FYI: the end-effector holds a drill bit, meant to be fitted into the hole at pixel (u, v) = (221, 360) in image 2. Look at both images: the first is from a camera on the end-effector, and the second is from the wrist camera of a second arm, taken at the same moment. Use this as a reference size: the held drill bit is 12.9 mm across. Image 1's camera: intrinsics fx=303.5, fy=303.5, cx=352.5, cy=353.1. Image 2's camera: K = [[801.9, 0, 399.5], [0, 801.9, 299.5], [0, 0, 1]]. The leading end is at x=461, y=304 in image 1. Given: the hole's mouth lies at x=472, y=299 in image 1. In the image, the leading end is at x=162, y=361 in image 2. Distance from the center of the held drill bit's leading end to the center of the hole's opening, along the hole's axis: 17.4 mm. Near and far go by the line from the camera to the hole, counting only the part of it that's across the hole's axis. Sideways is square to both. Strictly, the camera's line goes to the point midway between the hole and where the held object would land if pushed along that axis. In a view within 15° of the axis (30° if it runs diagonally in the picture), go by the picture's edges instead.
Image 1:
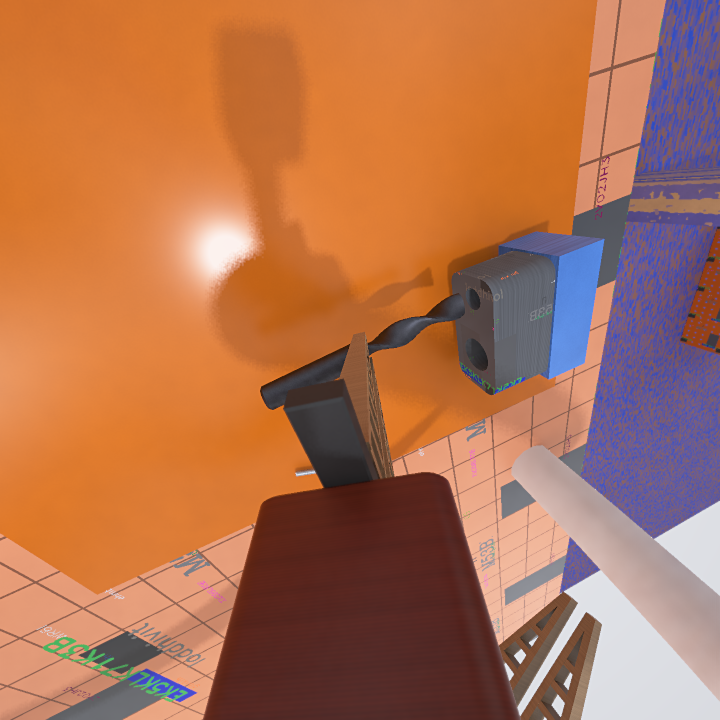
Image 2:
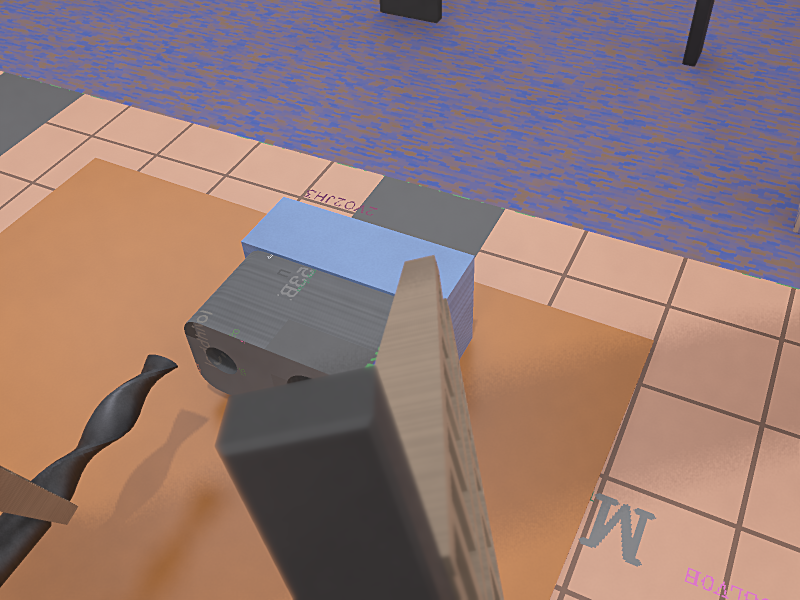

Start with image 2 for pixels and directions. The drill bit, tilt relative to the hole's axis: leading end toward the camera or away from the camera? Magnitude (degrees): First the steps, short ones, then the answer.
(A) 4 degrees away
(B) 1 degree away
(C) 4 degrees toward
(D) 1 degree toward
If it were straight, the drill bit would be seen about 67° from end-on
It's seen about 63° from end-on
Its back end leans 67 - 63 = 4° toward the camera, so its leading end points away from the camera
Answer: A
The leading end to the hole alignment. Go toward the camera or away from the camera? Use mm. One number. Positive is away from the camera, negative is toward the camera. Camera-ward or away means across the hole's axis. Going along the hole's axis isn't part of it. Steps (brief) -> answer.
Image 2: leading end at x=162, y=361, hole at x=221, y=360
Image 1: leading end at x=461, y=304, hole at x=472, y=299
Let g be the gap along the axis, d the offset away from image 2's camera, and s the offset to the right in image 2
s ≈ -15.2 mm
In image 2 it looks 12.4 mm out along the axis: 0.9 g + 0.44 d + 0.01 s = 12.4
In image 1 it looks 0.1 mm across the axis (down is positive): -0.91 d + 0.42 s = 0.1
Solving: g = 17.4 mm, d = -7.1 mm
Answer: 7.1
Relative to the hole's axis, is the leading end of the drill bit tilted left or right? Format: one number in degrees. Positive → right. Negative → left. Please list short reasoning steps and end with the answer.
Leading end at x=162, y=361
50 mm back along its center line: x=62, y=478
If it were straight, that would be at x=56, y=477
The difference has a component of 4.8 px right
At about 3.39 px/mm, that's 4.8 / 3.39 = 1.4 mm
Its back end leans asin(1.4 / 50) = 2° that way, so its leading end points left
Answer: -2
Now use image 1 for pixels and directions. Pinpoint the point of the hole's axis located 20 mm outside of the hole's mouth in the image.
x=443, y=311
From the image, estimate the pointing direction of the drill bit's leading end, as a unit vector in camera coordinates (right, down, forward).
[0.89, -0.43, 0.13]
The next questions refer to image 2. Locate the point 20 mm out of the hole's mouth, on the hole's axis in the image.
x=187, y=401
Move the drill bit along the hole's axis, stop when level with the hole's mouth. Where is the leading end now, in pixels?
x=194, y=326
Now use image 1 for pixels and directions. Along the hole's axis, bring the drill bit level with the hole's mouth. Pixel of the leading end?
x=489, y=292
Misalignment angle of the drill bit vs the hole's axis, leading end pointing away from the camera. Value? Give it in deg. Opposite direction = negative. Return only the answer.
0
